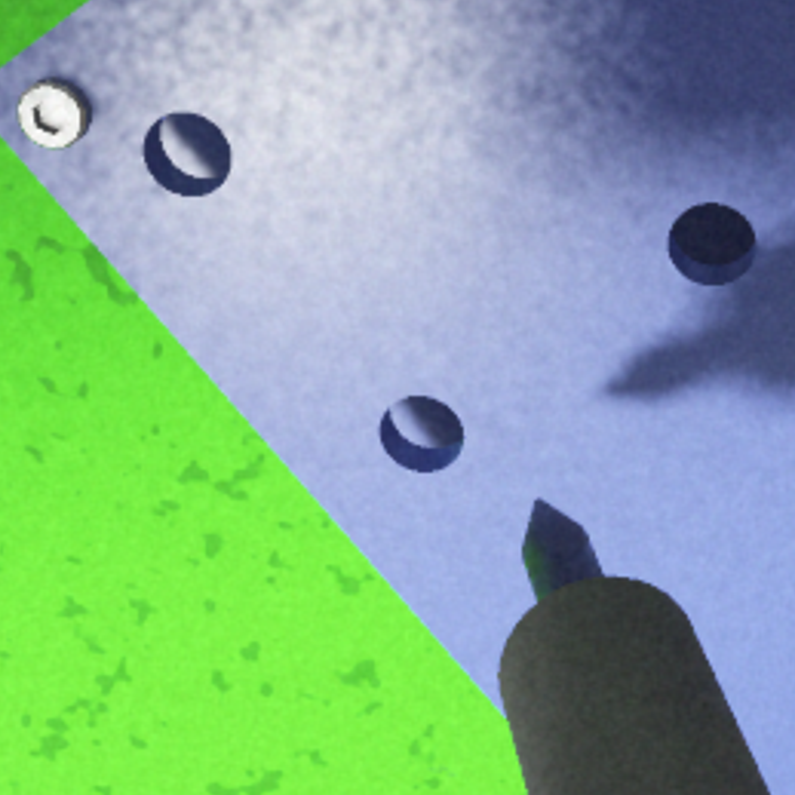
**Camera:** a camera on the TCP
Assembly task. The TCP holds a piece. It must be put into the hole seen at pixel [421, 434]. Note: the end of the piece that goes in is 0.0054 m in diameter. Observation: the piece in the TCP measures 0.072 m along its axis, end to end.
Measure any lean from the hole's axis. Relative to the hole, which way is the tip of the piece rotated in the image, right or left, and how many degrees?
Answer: Left, 15.6 degrees

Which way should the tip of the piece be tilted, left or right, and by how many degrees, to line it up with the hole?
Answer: Right, 15.6 degrees

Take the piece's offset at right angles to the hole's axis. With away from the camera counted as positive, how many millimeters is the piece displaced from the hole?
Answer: -4.8 mm

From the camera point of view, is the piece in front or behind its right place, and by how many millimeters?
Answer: In front, 4.8 mm

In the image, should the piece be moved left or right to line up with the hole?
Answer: Left

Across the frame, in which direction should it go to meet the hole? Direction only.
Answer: left

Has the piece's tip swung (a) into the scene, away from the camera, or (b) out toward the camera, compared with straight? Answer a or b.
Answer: a

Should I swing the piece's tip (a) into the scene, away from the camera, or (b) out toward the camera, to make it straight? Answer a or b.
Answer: b

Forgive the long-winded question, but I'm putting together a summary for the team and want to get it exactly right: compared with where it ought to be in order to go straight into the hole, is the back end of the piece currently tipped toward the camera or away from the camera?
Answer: Toward
